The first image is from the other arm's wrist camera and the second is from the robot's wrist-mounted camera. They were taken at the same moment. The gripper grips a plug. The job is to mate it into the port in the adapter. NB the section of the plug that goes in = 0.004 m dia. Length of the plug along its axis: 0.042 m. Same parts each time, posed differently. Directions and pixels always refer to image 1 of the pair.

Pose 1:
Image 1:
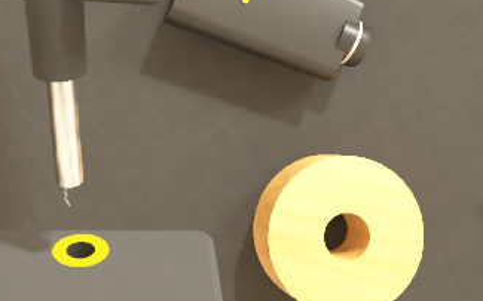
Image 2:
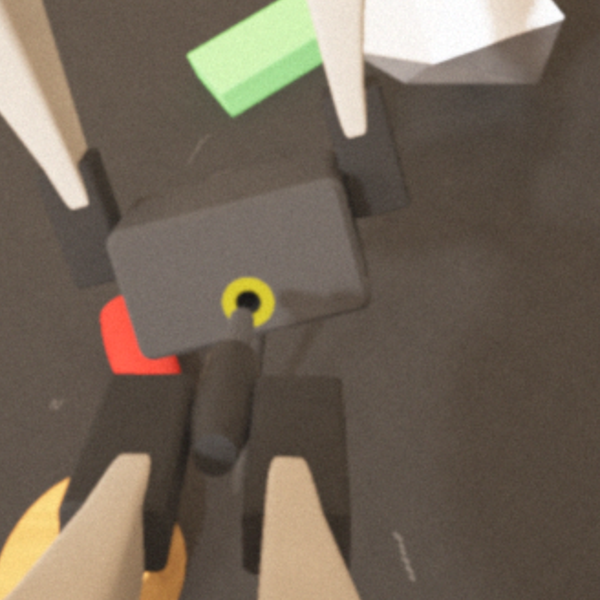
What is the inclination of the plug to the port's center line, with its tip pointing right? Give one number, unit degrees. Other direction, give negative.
+1.9

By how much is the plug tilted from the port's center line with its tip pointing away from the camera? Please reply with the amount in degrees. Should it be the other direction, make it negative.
+2.6
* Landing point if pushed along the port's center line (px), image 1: (73, 260)
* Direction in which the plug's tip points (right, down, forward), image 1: [0.03, 0.89, 0.46]

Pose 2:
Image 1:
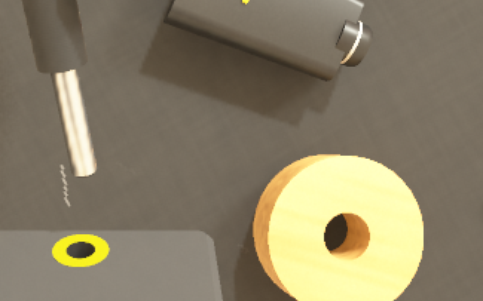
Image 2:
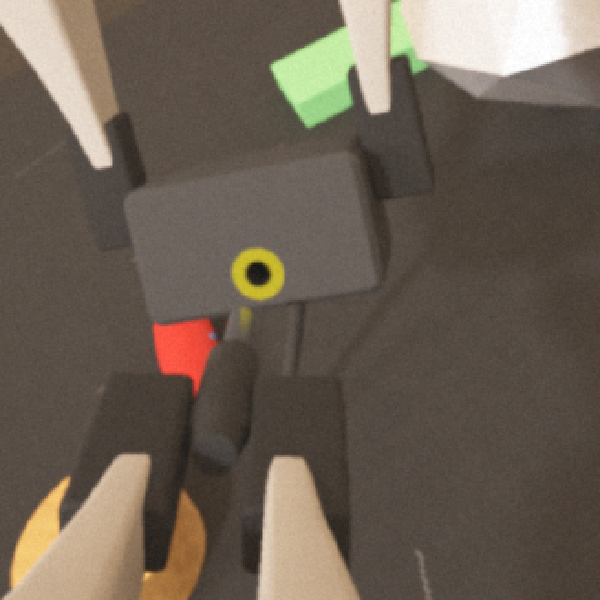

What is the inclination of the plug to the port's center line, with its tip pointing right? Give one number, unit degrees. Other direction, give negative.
+8.4

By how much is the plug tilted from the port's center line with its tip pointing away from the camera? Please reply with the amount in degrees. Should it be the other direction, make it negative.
-2.8
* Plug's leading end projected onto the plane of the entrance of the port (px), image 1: (87, 237)
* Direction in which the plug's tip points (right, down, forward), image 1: [0.15, 0.91, 0.38]

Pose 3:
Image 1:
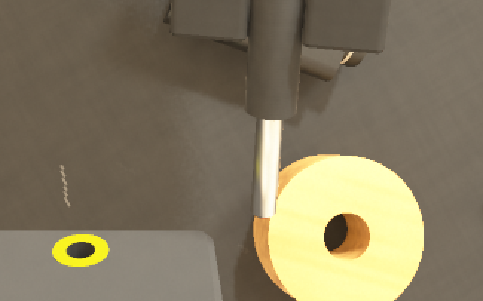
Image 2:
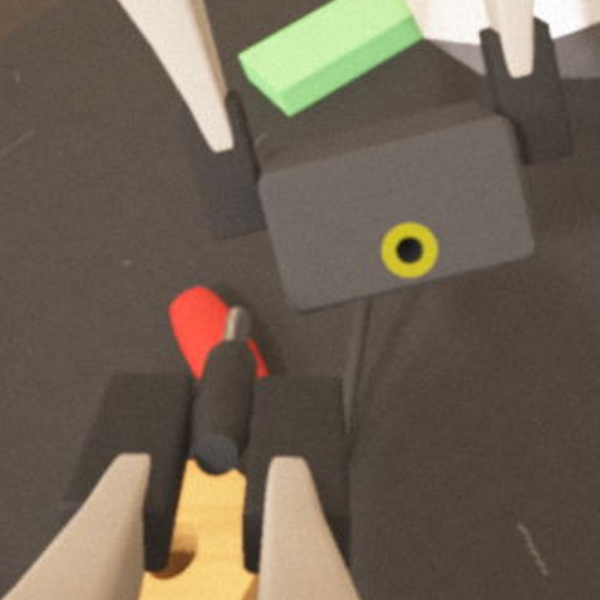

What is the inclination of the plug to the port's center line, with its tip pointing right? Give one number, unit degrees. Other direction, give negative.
+0.5

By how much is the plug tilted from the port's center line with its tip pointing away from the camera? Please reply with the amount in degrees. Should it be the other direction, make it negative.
-0.1
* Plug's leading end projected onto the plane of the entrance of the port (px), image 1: (261, 240)
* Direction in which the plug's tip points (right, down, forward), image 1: [0.01, 0.91, 0.41]

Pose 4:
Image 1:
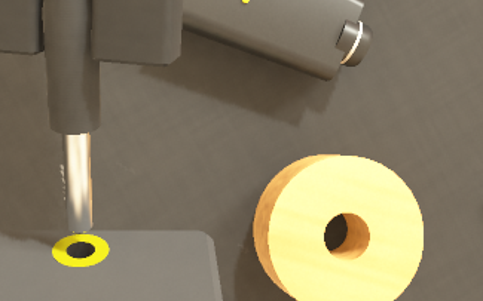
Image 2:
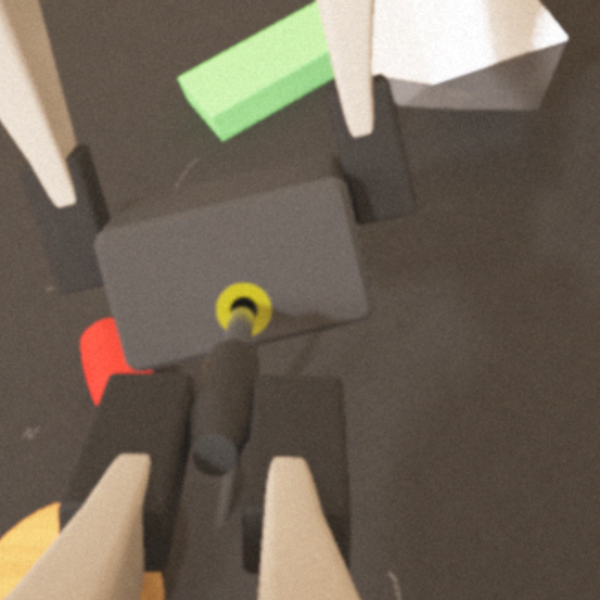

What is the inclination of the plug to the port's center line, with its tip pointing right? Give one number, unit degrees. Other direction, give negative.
0.0

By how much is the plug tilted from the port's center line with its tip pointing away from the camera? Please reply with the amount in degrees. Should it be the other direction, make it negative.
0.0
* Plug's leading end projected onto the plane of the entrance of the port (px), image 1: (80, 250)
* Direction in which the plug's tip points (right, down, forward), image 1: [0.00, 0.91, 0.42]

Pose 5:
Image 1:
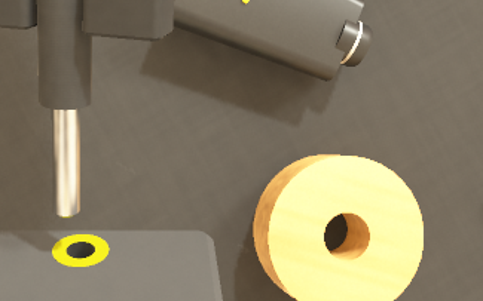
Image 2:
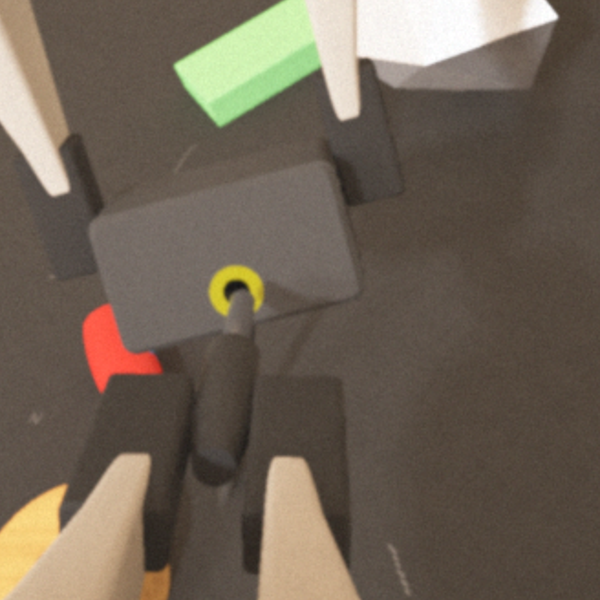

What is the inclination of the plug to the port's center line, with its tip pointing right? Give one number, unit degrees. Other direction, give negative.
-2.2

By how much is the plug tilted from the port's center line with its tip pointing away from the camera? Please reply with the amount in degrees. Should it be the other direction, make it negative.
-4.5
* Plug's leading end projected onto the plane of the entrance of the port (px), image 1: (68, 253)
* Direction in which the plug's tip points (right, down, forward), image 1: [-0.03, 0.94, 0.34]

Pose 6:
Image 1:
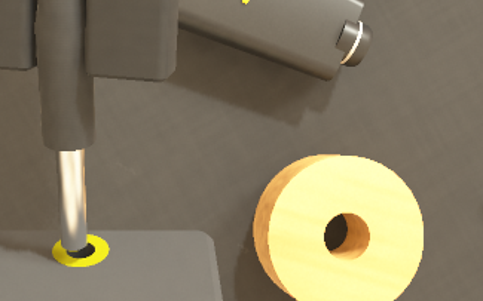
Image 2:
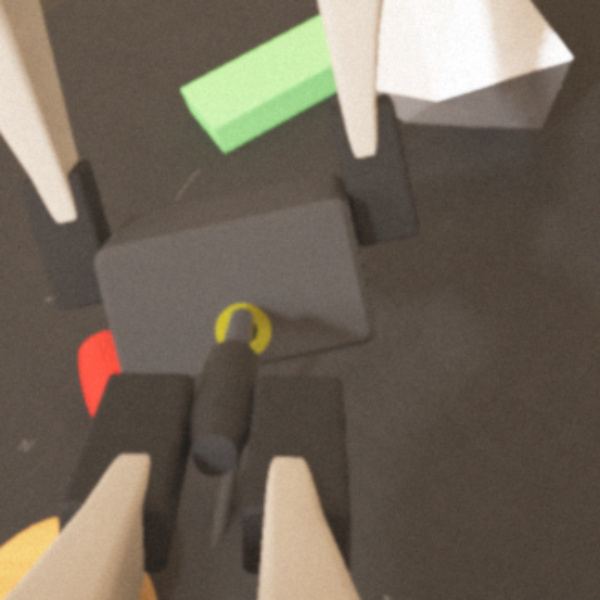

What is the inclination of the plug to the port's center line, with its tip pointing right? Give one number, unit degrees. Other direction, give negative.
+0.1

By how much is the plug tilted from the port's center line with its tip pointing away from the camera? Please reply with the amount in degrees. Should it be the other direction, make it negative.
-0.6
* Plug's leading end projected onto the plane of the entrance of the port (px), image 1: (75, 260)
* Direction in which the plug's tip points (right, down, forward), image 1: [0.00, 0.91, 0.41]
